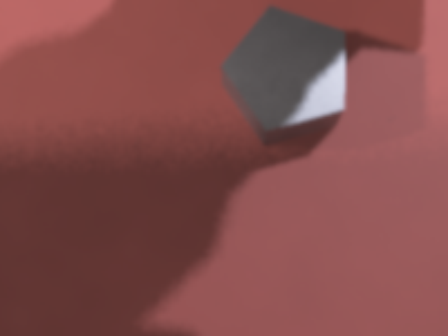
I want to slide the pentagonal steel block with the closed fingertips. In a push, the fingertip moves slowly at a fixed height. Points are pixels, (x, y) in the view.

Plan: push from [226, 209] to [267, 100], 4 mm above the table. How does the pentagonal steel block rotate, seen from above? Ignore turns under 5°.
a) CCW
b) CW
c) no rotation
c
